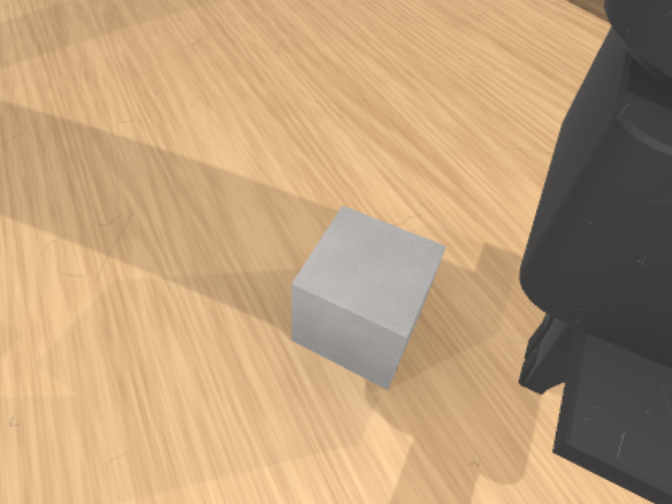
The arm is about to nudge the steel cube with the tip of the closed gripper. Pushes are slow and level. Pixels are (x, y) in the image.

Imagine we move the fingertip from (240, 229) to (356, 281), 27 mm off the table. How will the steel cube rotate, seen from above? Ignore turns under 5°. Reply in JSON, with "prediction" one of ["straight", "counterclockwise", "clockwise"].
{"prediction": "straight"}
